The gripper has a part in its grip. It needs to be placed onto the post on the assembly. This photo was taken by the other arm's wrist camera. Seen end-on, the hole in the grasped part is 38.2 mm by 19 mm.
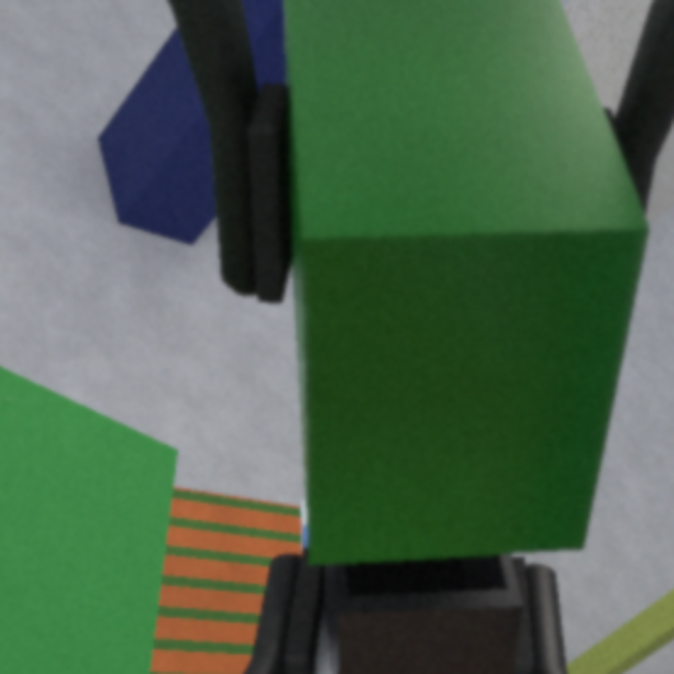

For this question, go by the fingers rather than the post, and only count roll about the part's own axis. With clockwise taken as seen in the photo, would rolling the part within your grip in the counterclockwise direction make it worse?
Yes
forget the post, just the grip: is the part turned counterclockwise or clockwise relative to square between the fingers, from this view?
counterclockwise
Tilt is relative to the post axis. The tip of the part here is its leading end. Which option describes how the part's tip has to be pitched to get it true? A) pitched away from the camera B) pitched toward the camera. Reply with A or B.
B
